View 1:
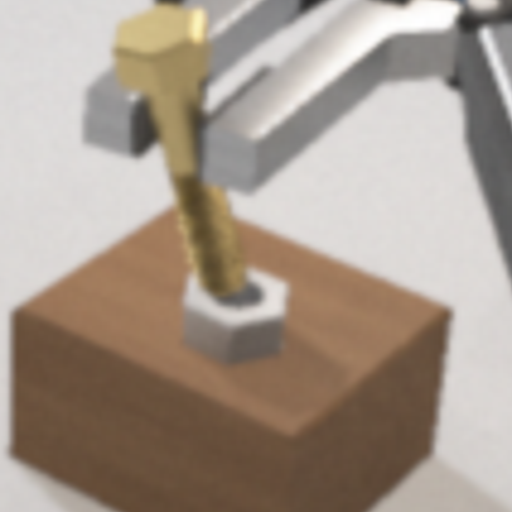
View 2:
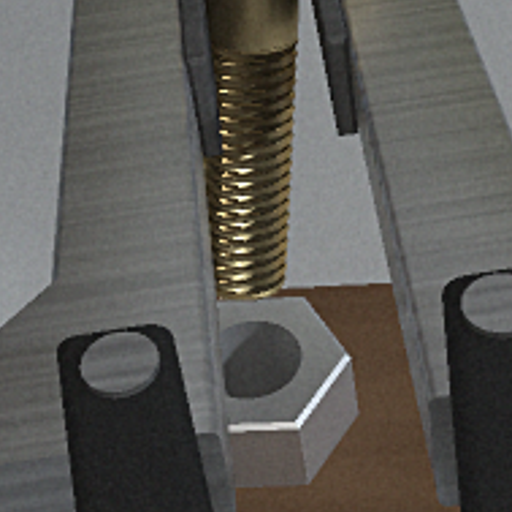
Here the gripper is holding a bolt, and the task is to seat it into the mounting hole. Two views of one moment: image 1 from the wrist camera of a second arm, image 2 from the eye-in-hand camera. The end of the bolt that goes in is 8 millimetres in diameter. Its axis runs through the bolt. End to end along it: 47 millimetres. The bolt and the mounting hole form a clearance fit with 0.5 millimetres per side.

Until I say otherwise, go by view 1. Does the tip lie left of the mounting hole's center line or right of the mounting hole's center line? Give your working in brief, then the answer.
Tip at (223, 280), mounting hole at (236, 293)
Gap along the axis ≈ 5.0 mm
Pushed straight in, it lands at (221, 307)
Its miss has a component of 14.3 px left
Scale that way ≈ 6.57 px/mm
Offset = 14.3 / 6.57 = 2.2 mm
=> Left

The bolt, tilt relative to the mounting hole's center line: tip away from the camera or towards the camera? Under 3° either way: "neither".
Away

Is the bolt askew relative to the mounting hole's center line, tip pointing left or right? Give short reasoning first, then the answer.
Tip at (223, 280)
30 mm back along its center line: (181, 122)
If it were straight, that would be at (236, 107)
The difference has a component of 53.4 px left
At about 7.0 px/mm, that's 53.4 / 7.0 = 7.6 mm
Its upper end leans asin(7.6 / 30) = 15° that way, so its tip points right
=> Right

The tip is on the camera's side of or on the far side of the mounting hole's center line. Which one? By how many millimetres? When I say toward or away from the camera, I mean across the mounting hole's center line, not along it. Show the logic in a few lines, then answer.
View 1: tip at (223, 280), mounting hole at (236, 293)
View 2: tip at (241, 279), mounting hole at (251, 359)
Let g be the gap along the axis, d the offset away from view 1's camera, and s the offset to the right in view 1
s ≈ -2.2 mm
In view 1 it looks 1.8 mm out along the axis: 0.83 g + 0.55 d = 1.8
In view 2 it looks 6.9 mm out along the axis: 0.68 g - 0.68 d - 0.27 s = 6.9
Solving: g = 5.0 mm, d = -4.3 mm
=> 4.3 mm to the camera's side

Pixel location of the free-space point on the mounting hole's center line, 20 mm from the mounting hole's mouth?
(245, 182)

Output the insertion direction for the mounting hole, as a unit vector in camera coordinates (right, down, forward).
[-0.05, 0.87, 0.49]

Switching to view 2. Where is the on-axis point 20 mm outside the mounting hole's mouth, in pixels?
(219, 187)

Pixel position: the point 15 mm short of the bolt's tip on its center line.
(247, 125)

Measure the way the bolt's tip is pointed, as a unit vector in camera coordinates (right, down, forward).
[-0.03, 0.94, 0.35]

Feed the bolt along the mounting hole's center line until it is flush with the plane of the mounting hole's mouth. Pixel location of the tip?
(248, 318)
